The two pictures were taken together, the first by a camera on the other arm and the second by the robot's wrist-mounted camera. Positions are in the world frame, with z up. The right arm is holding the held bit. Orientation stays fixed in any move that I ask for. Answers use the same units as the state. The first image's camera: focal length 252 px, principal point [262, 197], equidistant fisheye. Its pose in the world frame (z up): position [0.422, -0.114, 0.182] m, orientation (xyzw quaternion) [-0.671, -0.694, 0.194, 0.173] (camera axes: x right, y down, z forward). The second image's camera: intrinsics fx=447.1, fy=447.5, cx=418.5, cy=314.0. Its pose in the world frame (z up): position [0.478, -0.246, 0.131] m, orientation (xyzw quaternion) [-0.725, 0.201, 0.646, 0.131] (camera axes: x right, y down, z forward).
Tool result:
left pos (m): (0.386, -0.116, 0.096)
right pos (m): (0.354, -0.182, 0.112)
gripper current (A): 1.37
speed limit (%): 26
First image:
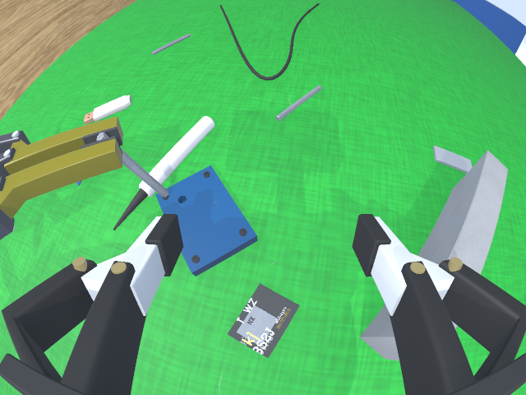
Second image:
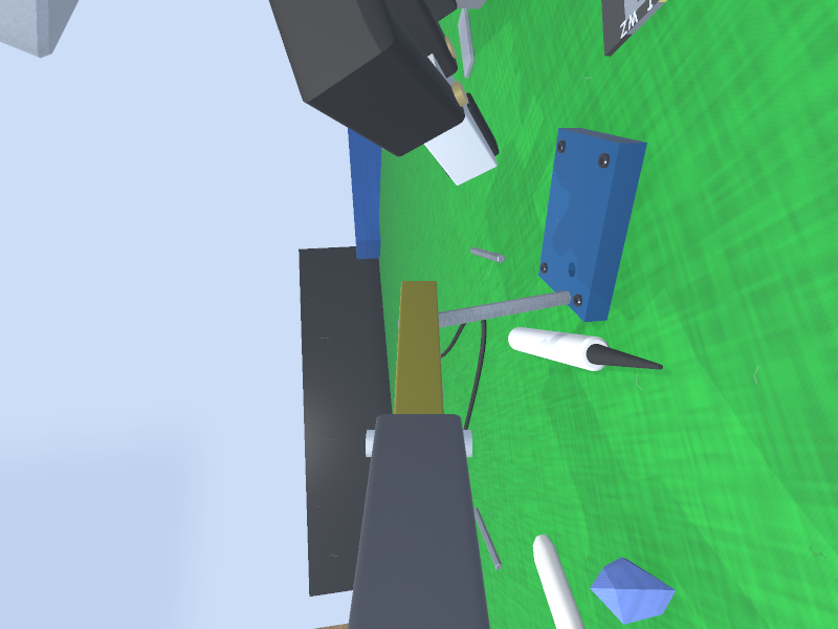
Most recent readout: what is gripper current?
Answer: 1.37 A
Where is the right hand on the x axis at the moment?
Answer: 0.354 m
